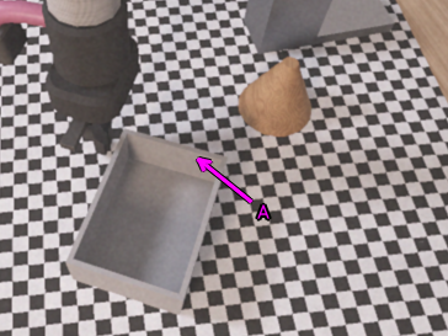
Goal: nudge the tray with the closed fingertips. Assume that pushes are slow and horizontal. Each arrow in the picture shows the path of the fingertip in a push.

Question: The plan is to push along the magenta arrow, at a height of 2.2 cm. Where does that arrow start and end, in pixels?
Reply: From (250, 200) to (199, 159)

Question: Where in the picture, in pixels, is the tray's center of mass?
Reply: (150, 220)

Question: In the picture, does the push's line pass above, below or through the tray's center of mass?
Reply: Above it

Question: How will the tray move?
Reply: It slides, and turns counterclockwise by about 20° (seen from above).
